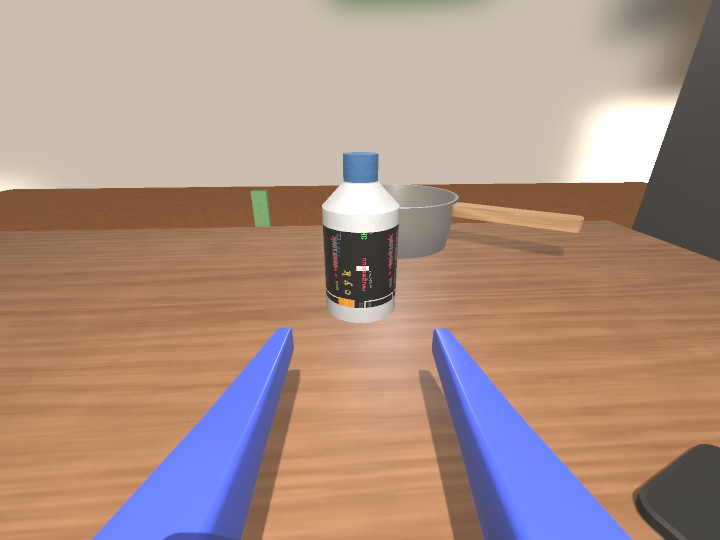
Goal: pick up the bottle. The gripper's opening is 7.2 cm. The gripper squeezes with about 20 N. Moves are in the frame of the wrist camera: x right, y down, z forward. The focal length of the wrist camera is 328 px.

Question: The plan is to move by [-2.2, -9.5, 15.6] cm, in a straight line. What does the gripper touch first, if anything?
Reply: The bottle
